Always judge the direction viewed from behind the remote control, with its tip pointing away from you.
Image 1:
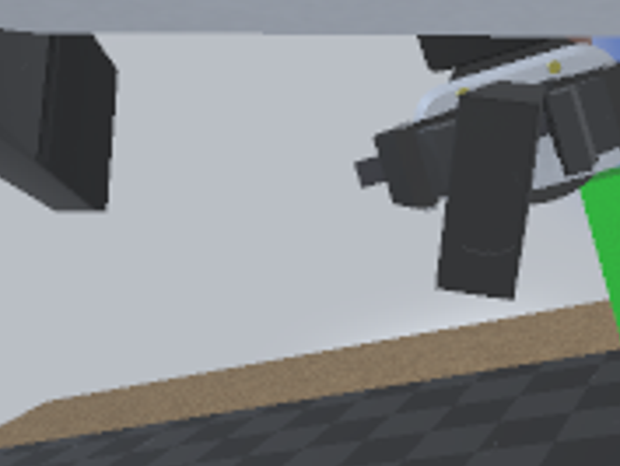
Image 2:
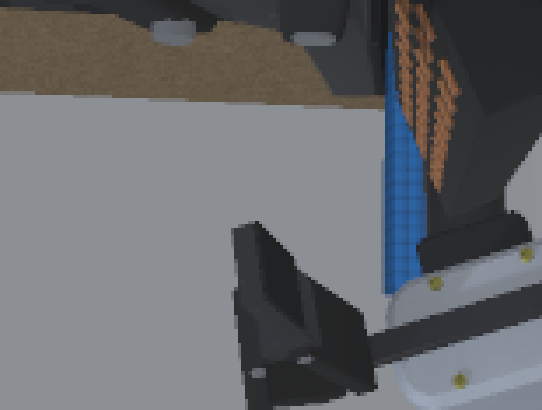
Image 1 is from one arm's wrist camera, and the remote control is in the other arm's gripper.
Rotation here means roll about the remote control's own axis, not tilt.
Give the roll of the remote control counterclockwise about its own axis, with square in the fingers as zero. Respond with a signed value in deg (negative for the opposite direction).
+24
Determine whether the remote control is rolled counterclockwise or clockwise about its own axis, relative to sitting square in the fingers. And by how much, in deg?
Counterclockwise, 24°
